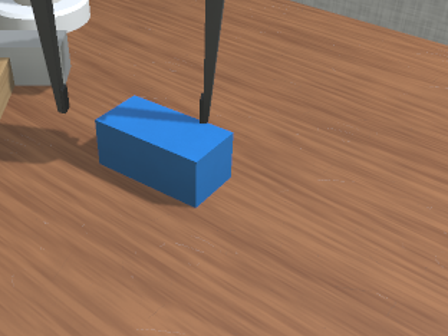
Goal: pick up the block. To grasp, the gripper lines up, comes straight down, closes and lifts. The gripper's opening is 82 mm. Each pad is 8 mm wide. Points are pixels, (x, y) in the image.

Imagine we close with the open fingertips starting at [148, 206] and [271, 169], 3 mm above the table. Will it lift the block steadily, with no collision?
No.
